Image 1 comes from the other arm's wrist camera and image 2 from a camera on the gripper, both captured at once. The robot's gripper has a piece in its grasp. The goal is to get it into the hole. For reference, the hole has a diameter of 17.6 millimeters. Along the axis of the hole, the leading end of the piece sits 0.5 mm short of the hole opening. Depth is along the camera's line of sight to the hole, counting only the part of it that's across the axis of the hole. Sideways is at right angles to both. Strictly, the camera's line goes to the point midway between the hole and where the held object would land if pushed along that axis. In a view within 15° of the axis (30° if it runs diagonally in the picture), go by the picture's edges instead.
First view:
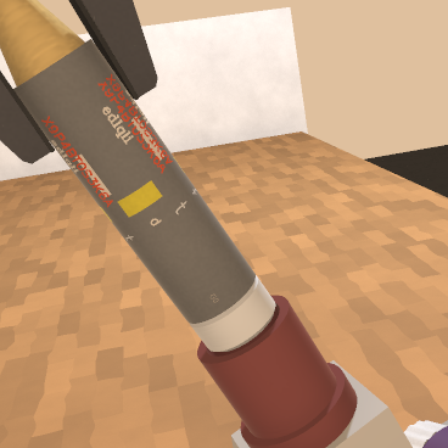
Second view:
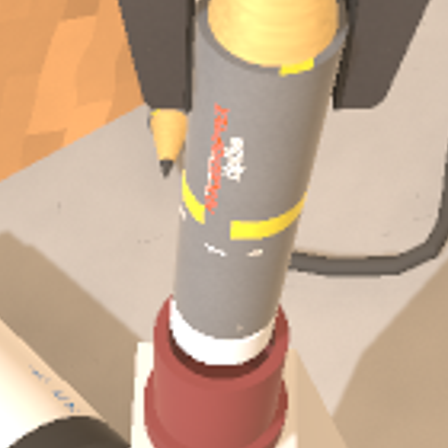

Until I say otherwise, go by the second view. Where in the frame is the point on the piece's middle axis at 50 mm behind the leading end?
(259, 96)

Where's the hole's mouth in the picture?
(221, 332)

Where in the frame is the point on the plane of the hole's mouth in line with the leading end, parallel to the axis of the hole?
(221, 325)

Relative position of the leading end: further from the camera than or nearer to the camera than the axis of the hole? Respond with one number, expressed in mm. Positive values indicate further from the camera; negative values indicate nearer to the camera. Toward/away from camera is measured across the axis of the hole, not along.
1.3

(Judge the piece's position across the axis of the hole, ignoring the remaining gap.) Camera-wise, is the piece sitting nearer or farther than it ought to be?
farther

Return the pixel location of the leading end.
(221, 323)

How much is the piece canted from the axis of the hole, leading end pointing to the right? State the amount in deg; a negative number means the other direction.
-2

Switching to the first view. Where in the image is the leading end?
(243, 327)

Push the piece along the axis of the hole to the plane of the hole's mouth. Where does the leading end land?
(245, 329)

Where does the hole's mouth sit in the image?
(242, 328)

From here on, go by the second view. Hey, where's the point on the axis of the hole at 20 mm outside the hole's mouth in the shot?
(228, 255)

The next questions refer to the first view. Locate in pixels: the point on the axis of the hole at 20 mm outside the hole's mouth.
(191, 250)

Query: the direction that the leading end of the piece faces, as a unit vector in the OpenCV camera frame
[0.50, 0.77, 0.39]

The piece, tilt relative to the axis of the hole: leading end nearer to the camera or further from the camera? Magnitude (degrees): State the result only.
Nearer, 1 degree

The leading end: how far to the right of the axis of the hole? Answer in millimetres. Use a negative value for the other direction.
0.2

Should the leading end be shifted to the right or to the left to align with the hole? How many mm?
Left, 0.2 mm
